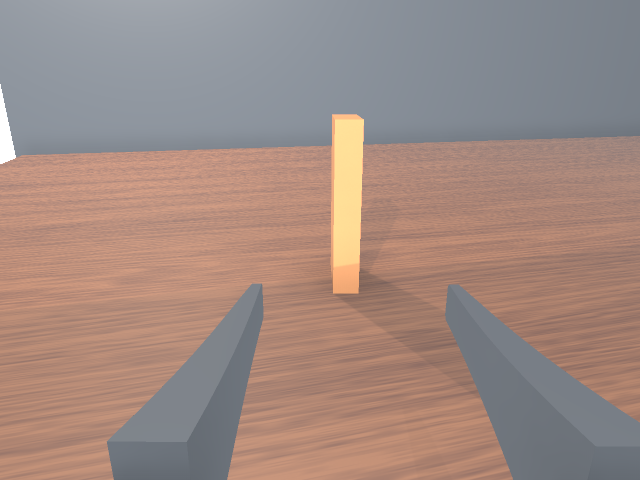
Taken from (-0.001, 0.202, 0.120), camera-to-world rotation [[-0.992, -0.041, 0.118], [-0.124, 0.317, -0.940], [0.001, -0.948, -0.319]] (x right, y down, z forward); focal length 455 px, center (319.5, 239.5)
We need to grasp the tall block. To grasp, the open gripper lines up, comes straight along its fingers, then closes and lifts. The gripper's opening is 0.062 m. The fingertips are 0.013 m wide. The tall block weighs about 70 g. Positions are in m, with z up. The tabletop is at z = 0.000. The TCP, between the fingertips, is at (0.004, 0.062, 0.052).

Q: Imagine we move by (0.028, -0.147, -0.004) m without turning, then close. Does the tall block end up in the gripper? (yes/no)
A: yes

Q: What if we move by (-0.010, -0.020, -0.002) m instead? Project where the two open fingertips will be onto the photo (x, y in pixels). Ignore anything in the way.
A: (300, 282) and (465, 283)

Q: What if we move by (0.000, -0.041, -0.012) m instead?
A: (287, 283) and (430, 284)

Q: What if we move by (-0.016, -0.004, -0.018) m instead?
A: (312, 342) and (487, 343)

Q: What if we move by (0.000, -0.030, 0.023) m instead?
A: (279, 212) and (441, 213)

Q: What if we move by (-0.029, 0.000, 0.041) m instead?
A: (350, 180) and (556, 181)

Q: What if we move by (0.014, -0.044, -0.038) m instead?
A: (260, 330) and (395, 331)

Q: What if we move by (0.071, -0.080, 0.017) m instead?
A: (163, 192) and (285, 192)

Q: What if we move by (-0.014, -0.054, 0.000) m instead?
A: (323, 248) and (462, 248)
